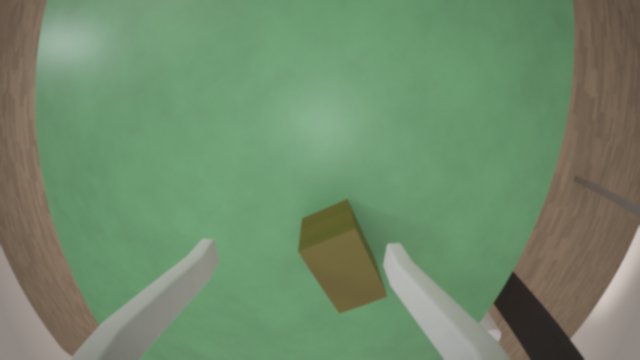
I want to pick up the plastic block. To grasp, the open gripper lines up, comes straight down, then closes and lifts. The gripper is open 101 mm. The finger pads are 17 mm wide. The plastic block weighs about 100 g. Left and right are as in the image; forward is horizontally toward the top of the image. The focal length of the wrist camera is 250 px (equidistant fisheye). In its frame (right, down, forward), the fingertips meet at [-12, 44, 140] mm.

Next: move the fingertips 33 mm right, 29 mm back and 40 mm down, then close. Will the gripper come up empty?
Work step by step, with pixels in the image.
Open fingertips: [281, 254] and [408, 252]
Their height above the table: 16 mm
Way in: clear.
The fingers overlap it by 29 mm from their tips.
Width at the pads: 49 mm
Once gripped, the pads press on it about 15° from head-on.
Weight: about 100 g
Center of mass: [343, 257], 3 mm horizontally from the middle of where it's gripped
The pads can hold that.
Answer: No.

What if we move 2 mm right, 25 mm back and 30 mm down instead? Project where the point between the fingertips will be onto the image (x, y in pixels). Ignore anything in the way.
[306, 259]

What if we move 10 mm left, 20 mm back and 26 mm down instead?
[288, 256]

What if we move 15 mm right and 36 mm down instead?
[324, 226]

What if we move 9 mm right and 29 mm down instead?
[314, 230]
